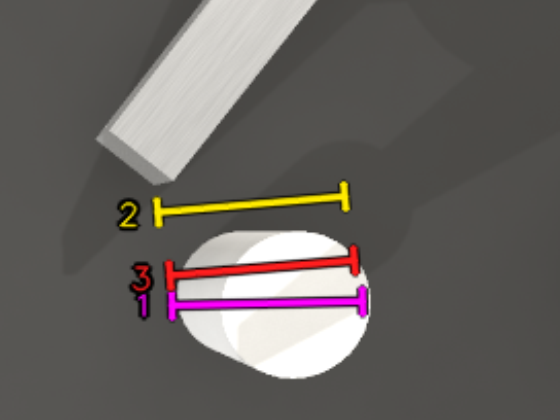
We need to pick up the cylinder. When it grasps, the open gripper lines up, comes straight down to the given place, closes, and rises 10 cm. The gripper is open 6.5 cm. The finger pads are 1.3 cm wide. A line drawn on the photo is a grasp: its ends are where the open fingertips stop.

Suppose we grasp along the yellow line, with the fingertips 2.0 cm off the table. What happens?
The fingers miss it, and close on air.
